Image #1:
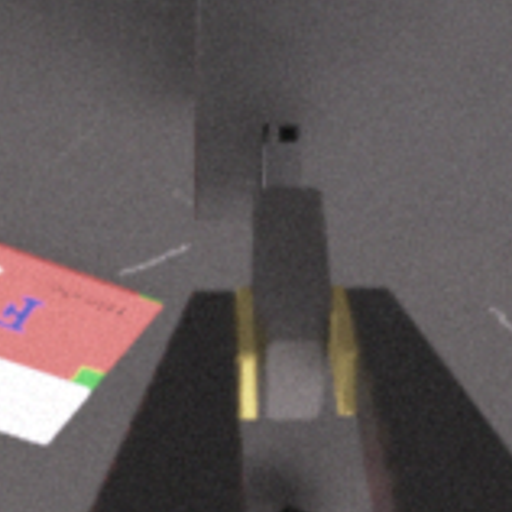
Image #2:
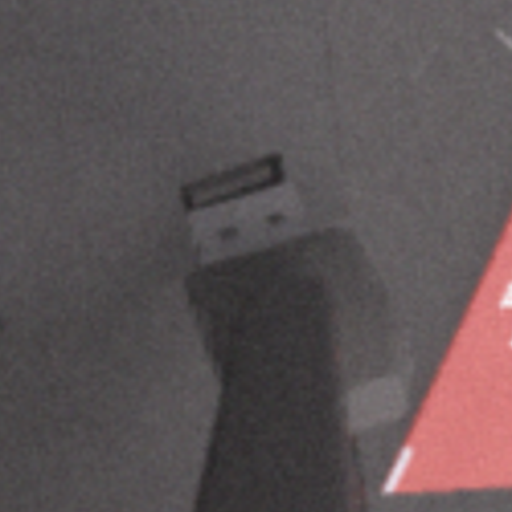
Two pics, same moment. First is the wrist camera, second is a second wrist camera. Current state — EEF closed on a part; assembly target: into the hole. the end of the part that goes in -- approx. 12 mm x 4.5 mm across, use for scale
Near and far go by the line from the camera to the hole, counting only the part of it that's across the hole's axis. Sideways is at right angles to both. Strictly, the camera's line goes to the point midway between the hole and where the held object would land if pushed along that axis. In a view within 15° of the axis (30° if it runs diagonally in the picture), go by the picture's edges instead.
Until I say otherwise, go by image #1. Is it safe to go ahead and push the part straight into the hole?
No. Tilt the part's tail end 3 deg to the left and 8 deg further from the camera, pivoting on its leading end. Twist it 2 deg clockwise, as seen from its tail end. Move the part 1 mm further from the camera. Then push it straight in.
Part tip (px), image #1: [280, 179]
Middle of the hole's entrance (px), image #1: [278, 157]
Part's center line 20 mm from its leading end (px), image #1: [287, 288]
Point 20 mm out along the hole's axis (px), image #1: [276, 277]
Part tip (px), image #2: [241, 213]
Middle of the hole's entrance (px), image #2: [233, 184]
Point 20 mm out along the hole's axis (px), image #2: [312, 287]
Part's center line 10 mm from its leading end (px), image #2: [266, 265]
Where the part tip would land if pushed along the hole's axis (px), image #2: [222, 187]
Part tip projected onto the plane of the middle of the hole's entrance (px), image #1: [280, 150]
